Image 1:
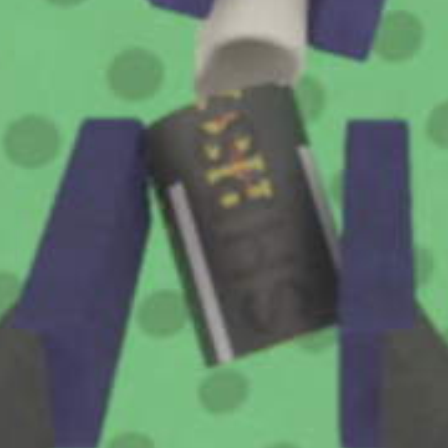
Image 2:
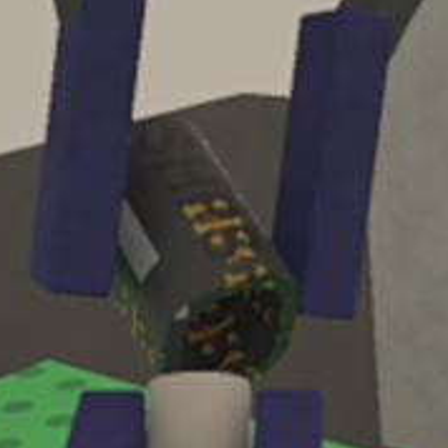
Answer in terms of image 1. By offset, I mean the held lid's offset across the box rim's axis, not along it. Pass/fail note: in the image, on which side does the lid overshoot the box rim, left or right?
Left
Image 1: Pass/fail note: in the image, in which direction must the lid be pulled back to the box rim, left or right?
Right
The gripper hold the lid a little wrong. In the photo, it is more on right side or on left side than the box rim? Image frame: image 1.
Left side
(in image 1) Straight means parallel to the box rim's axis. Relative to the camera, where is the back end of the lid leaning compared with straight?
Away from the camera
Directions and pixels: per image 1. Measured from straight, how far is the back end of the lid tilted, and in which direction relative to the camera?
23°, away from the camera
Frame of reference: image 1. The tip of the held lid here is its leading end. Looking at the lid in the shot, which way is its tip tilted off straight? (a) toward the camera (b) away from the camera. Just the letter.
a
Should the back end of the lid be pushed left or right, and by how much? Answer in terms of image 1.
Left, 21°
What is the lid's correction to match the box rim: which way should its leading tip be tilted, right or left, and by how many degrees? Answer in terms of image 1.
Right, 21 degrees
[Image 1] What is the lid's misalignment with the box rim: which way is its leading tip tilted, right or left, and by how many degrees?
Left, 21 degrees
